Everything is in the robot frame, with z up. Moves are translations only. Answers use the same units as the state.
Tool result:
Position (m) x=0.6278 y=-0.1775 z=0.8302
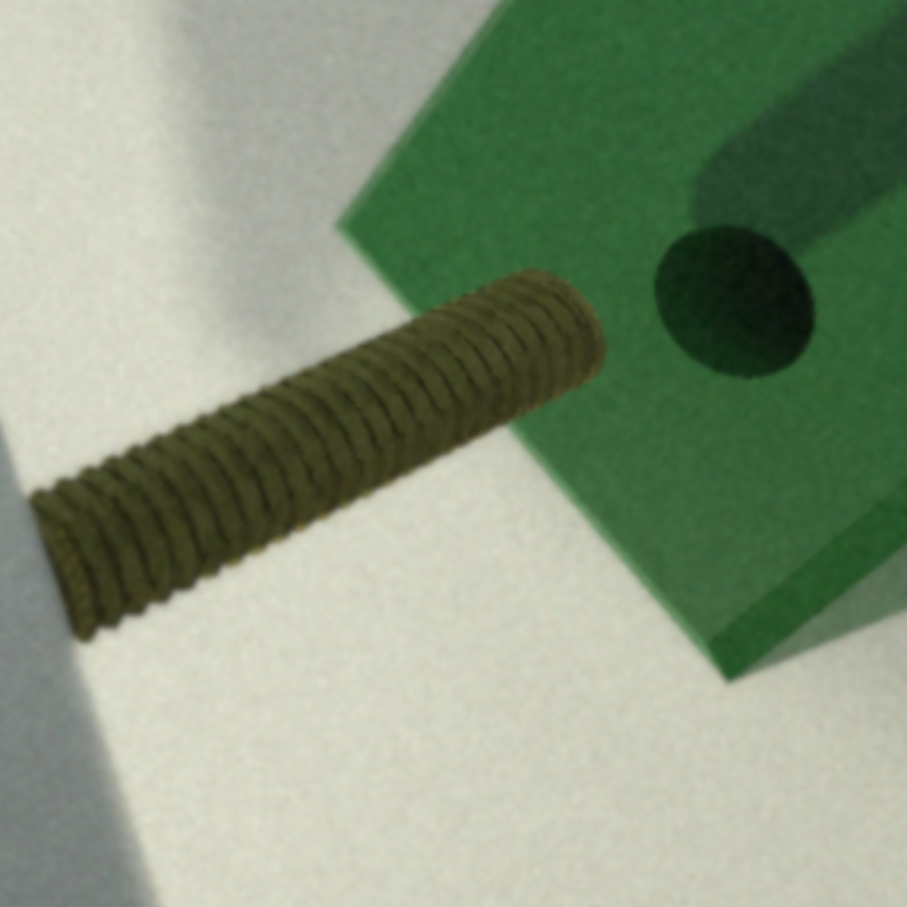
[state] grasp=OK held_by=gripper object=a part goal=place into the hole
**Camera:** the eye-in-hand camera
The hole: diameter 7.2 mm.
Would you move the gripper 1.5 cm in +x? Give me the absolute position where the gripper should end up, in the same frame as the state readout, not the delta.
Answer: x=0.6428 y=-0.1775 z=0.8302
